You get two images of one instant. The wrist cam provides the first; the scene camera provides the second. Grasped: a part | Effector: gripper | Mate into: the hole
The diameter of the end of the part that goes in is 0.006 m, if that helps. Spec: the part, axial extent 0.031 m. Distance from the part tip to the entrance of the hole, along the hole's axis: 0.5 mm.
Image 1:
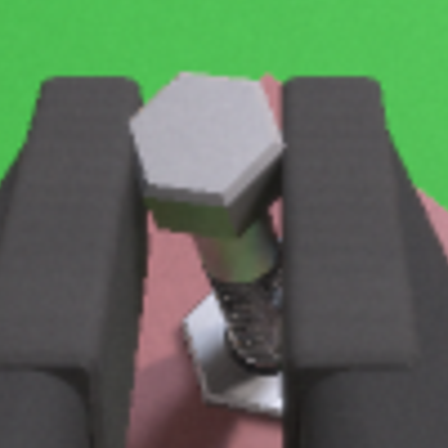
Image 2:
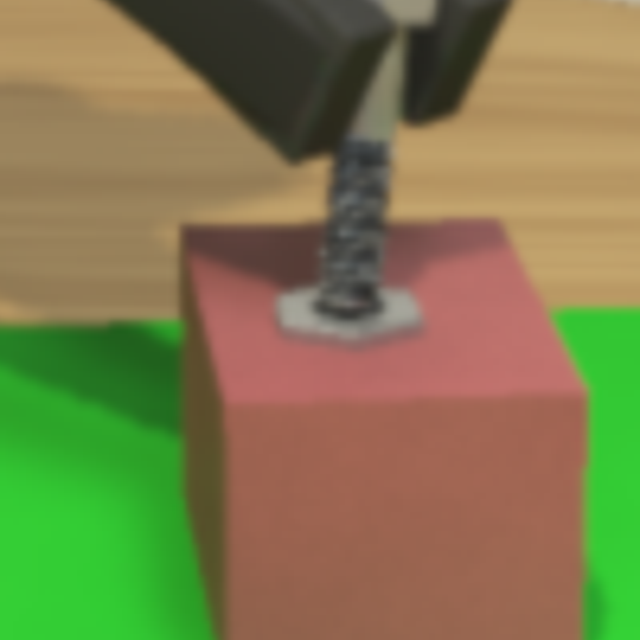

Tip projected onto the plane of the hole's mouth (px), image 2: [348, 306]
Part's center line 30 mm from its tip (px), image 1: [202, 139]
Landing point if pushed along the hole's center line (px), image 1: [267, 335]

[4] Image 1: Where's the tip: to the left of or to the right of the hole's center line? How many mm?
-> 0 mm
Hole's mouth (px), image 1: [267, 335]
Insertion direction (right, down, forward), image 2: [-0.04, 0.92, 0.38]
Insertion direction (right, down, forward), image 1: [0.00, 0.49, 0.87]

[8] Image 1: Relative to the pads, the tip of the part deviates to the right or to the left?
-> Right
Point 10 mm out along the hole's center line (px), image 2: [348, 198]
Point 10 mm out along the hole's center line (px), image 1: [268, 280]
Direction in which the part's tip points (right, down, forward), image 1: [0.14, 0.48, 0.86]
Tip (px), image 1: [267, 333]
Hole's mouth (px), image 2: [348, 306]
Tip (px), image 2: [348, 300]
